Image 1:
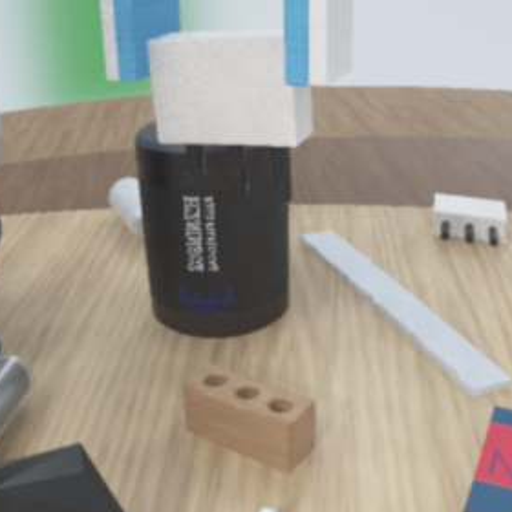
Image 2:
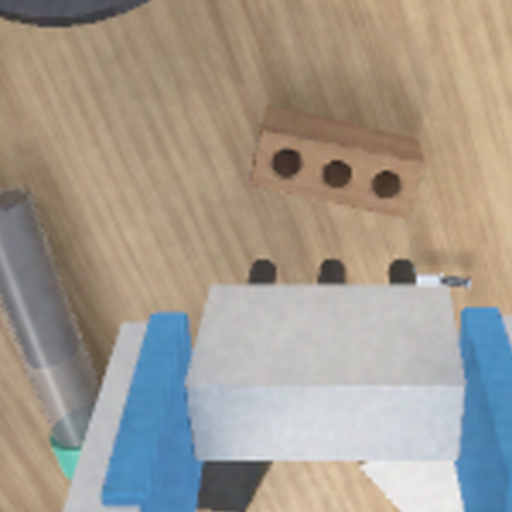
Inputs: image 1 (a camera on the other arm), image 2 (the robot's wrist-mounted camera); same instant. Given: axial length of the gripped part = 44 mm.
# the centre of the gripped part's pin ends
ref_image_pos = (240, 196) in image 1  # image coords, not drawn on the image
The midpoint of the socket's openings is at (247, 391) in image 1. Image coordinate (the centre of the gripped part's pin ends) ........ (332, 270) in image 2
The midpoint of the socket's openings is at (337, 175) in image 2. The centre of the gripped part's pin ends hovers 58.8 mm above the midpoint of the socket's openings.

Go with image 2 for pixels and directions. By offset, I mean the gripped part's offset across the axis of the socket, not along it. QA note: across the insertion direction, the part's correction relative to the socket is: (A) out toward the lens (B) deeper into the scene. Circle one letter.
B
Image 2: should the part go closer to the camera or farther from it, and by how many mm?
farther from the camera, 5.4 mm
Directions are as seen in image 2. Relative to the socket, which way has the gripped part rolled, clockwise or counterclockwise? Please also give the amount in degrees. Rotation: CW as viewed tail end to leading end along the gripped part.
14° counterclockwise
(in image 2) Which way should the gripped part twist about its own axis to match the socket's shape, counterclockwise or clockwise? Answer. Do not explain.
clockwise
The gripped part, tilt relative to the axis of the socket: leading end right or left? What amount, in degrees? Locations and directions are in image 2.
2° right
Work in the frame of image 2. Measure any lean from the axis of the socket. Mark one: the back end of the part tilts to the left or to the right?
left
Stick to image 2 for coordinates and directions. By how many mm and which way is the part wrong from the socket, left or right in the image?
1.7 mm left
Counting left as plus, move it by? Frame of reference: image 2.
-1.7 mm
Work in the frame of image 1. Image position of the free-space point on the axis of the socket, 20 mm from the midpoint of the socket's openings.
(244, 333)
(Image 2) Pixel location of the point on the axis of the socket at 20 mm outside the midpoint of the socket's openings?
(338, 209)
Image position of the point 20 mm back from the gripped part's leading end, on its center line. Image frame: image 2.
(329, 331)
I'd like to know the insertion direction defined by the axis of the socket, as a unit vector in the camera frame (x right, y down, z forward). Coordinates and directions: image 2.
[-0.06, -0.54, 0.84]
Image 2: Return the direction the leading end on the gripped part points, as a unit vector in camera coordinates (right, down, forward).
[-0.02, -0.55, 0.83]
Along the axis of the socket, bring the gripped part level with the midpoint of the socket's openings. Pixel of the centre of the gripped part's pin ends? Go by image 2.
(328, 153)
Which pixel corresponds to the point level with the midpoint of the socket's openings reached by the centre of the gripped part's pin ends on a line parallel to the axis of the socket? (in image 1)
(247, 380)
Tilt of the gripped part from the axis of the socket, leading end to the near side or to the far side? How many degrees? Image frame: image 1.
0°
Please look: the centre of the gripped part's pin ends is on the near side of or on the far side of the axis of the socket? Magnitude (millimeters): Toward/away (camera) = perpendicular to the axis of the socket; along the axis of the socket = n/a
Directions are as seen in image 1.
5.7 mm to the far side
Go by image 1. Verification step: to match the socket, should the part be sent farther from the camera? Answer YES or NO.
NO
